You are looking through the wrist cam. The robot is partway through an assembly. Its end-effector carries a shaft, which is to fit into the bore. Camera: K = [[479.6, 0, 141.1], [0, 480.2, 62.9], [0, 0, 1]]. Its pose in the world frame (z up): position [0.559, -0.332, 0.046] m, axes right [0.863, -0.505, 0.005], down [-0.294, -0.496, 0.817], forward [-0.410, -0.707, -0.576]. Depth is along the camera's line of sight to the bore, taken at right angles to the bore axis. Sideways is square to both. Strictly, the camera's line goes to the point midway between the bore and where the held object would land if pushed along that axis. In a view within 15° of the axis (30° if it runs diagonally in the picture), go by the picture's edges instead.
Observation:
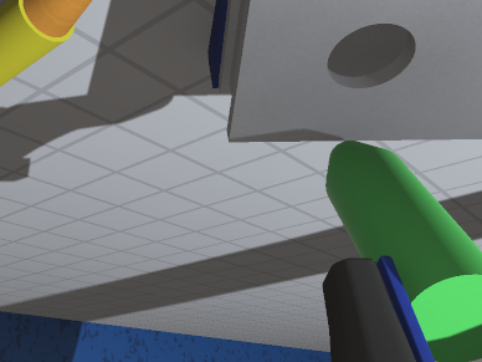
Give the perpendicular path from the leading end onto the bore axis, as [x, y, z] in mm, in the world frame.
[11.5, 22.7, -6.5]
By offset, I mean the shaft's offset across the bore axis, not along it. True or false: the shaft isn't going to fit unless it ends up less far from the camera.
True
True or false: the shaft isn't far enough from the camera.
False
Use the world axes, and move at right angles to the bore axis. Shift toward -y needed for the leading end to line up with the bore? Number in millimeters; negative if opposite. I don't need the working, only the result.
-22.7
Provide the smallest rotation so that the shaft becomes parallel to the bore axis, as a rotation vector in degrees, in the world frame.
[19, -8, -1]
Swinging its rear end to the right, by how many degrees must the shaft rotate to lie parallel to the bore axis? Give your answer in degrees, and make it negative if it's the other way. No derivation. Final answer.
-9
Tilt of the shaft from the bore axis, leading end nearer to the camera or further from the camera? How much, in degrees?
further, 19°
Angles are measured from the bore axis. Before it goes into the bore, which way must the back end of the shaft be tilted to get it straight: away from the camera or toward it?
The back end must be tilted 19° away from the camera.
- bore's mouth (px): (370, 57)
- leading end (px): (348, 157)
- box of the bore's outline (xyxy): [327, 23, 415, 88]
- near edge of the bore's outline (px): (358, 28)
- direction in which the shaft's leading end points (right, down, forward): [0.04, -0.34, 0.94]
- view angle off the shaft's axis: 36°
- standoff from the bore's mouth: 4.1 mm
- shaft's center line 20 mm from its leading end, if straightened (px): (381, 237)
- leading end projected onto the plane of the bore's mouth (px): (342, 143)
